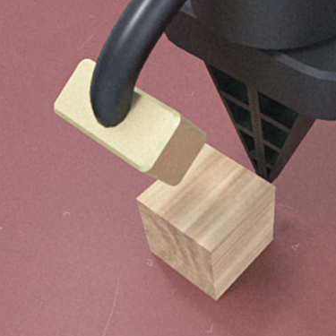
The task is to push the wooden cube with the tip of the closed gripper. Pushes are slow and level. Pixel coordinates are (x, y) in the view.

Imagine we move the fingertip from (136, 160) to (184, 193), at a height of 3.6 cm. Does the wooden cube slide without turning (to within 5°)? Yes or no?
Yes
